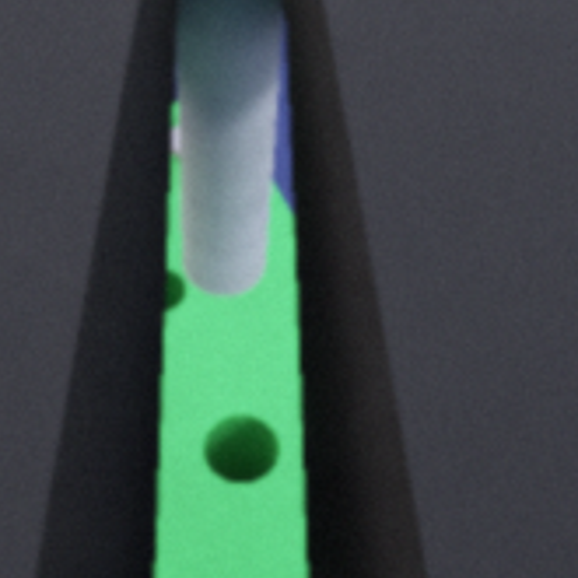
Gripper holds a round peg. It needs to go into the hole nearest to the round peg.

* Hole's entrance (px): (241, 449)
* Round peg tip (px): (224, 260)
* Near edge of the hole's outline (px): (241, 484)
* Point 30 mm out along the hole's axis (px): (244, 296)
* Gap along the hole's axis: 27.1 mm
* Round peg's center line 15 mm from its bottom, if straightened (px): (223, 151)
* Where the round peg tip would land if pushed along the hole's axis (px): (225, 402)
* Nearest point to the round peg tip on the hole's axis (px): (243, 314)

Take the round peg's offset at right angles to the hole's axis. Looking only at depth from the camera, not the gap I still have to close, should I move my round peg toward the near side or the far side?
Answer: Toward the near side.

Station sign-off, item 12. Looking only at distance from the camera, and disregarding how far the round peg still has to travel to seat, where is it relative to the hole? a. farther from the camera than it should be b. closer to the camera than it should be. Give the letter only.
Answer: a

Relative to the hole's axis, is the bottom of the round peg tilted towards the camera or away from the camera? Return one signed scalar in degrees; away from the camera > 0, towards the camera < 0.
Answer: -1
